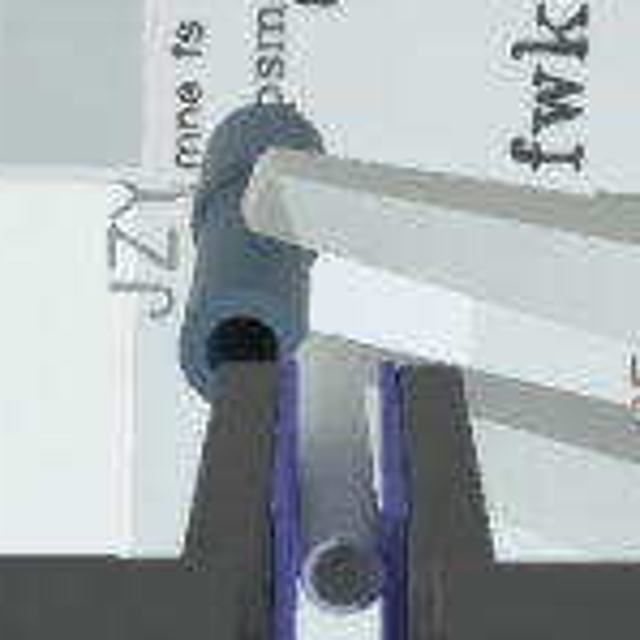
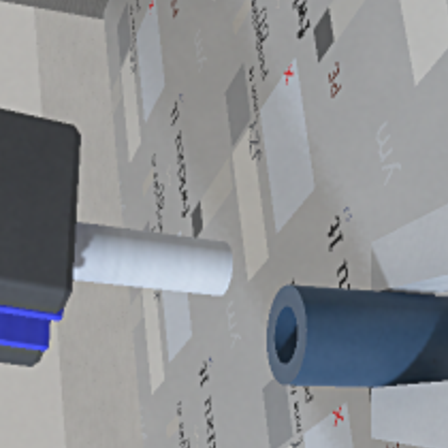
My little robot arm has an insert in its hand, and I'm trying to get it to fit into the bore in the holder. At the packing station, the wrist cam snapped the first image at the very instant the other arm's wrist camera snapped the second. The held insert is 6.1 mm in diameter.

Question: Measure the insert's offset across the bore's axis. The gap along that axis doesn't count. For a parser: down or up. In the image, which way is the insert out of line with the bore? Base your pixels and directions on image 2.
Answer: up
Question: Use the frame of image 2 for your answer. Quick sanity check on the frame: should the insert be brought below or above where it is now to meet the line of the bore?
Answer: Below
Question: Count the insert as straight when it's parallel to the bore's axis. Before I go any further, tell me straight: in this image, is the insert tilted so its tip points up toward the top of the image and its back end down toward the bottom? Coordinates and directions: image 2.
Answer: No
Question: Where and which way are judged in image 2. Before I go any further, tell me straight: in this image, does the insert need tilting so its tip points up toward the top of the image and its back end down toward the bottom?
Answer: Yes
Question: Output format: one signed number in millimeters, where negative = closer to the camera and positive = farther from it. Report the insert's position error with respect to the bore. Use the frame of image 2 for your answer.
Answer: -5.3
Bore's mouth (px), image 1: [242, 351]
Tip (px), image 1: [327, 365]
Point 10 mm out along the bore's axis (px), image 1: [236, 405]
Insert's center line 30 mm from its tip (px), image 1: [342, 566]
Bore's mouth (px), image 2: [285, 335]
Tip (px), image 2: [222, 268]
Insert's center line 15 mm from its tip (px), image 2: [92, 252]
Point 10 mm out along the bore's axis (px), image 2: [208, 331]
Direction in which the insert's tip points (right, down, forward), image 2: [0.89, 0.04, 0.45]
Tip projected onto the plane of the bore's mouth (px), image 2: [307, 275]
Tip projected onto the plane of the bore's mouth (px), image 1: [328, 310]
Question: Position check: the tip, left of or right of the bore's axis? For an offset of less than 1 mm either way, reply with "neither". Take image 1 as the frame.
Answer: Right
